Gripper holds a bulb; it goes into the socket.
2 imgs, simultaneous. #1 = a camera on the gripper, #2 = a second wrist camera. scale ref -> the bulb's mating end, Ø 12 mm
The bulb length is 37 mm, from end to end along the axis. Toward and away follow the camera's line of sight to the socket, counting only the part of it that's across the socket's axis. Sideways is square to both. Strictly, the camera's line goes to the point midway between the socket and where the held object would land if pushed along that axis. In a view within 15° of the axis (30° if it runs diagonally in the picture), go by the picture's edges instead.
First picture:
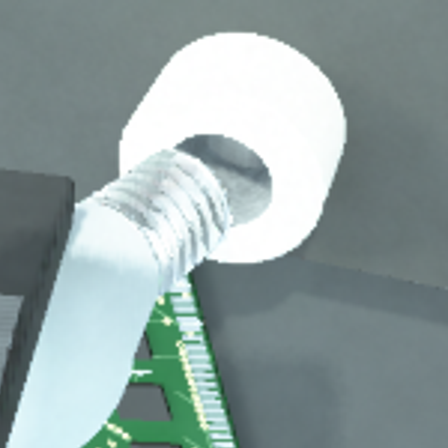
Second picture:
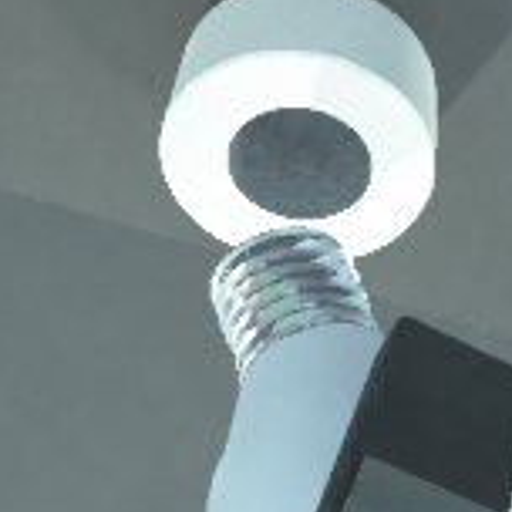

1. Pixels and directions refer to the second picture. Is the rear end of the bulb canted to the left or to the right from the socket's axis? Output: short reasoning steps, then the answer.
Leading end at (280, 271)
10 mm back along its center line: (311, 356)
If it were straight, that would be at (268, 350)
The difference has a component of 43.6 px to the right
At about 12.84 px/mm, that's 43.6 / 12.84 = 3.4 mm
Its rear end leans asin(3.4 / 10) = 20° that way, so its leading end points to the left
Final answer: right
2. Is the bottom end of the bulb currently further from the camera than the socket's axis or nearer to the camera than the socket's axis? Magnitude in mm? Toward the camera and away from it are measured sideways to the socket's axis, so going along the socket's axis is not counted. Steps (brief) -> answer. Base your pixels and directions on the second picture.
The second picture: leading end at (280, 271), socket at (300, 165)
The first picture: leading end at (188, 197), socket at (218, 181)
Let g be the gap along the axis, d the offset away from the second picture's camera, and s the offset to the right in the second picture
s ≈ -0.4 mm
In the second picture it looks 9.4 mm out along the axis: 0.59 g + 0.81 d = 9.4
In the first picture it looks 2.9 mm out along the axis: 0.63 g - 0.67 d + 0.4 s = 2.9
Solving: g = 9.7 mm, d = 4.5 mm
Final answer: 4.5 mm further
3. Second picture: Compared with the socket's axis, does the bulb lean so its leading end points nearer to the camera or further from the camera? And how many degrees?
4 deg nearer
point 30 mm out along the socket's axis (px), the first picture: (124, 369)
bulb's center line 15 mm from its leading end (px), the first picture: (88, 274)
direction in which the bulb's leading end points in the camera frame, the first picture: [0.53, -0.42, 0.74]
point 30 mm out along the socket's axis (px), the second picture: (265, 403)
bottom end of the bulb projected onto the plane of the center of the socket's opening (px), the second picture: (290, 204)
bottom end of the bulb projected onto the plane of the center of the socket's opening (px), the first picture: (215, 146)
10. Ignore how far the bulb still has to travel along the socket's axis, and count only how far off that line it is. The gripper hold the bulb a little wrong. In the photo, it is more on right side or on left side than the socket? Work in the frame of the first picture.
Left side
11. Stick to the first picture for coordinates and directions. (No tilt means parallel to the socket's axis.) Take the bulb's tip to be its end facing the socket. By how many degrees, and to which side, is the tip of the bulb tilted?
19° to the right
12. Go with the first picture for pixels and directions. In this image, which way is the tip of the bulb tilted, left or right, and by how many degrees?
Right, 19 degrees
